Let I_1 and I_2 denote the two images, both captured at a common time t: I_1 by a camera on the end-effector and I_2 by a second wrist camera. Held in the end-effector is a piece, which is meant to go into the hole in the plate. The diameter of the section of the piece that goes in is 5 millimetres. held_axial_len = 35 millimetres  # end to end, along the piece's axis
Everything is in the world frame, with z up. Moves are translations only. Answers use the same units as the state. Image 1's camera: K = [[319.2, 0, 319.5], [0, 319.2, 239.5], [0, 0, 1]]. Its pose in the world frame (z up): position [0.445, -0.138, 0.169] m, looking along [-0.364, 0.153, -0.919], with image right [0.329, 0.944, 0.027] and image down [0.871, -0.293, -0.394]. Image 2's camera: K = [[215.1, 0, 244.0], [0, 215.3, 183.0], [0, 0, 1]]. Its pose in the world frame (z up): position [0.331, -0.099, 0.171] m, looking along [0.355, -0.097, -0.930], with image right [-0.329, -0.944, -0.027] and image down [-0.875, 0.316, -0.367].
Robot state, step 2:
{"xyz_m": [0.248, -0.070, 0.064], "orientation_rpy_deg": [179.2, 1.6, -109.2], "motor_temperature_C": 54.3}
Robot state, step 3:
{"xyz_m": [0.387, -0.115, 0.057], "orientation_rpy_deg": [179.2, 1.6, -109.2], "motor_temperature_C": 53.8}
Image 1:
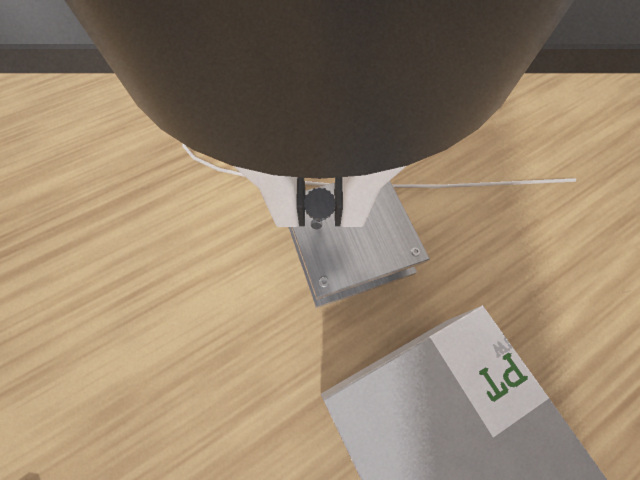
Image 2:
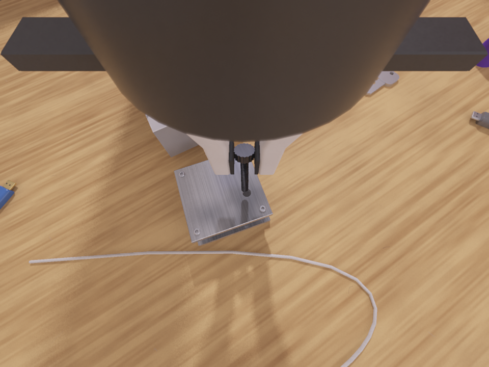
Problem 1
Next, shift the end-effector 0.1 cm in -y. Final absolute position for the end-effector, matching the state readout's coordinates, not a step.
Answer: [0.387, -0.116, 0.057]

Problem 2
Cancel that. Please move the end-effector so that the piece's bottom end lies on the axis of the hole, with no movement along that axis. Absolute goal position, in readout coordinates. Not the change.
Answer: [0.387, -0.116, 0.057]
